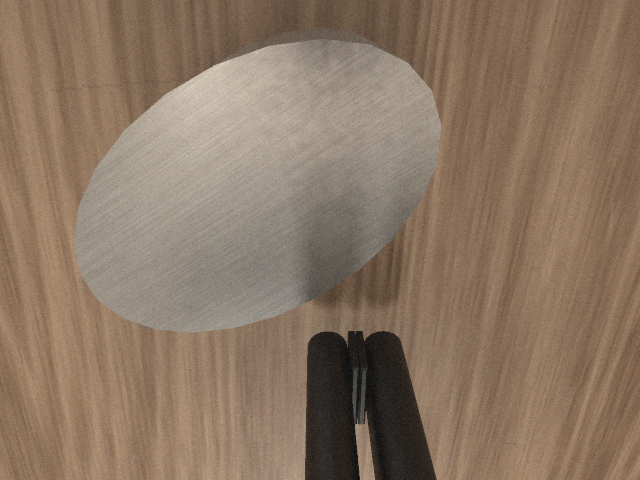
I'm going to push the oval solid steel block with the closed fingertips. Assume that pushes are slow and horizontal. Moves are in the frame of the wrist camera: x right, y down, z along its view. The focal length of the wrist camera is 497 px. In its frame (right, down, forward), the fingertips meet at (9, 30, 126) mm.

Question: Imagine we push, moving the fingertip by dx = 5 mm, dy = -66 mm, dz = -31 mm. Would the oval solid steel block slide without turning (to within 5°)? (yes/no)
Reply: no
